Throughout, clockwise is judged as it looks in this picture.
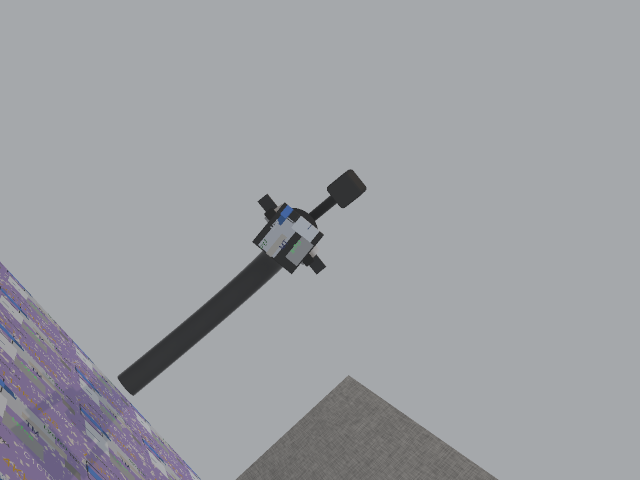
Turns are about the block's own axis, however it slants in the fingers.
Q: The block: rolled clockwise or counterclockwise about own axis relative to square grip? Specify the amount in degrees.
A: counterclockwise, 12 degrees

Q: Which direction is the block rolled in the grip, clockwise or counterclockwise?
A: counterclockwise
